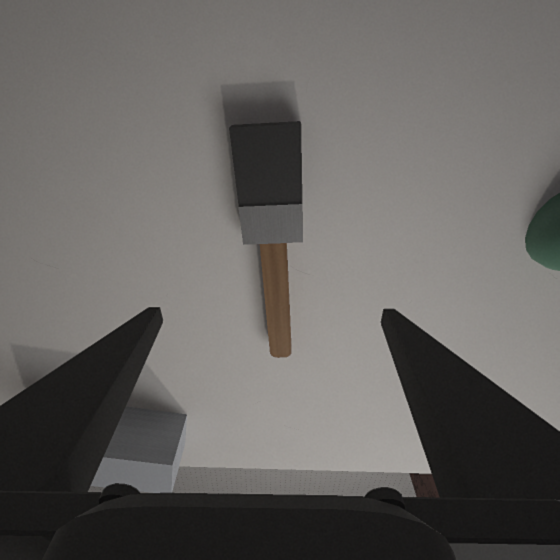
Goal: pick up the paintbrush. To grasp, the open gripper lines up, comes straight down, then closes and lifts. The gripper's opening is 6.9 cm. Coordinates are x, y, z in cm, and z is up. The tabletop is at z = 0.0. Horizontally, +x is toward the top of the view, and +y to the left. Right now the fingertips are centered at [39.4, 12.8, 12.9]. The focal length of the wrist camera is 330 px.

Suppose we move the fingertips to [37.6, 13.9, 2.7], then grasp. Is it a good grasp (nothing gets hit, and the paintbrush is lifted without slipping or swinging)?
No.

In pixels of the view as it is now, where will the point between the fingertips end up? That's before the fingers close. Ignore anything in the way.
[260, 233]

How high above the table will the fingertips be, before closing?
2.7 cm
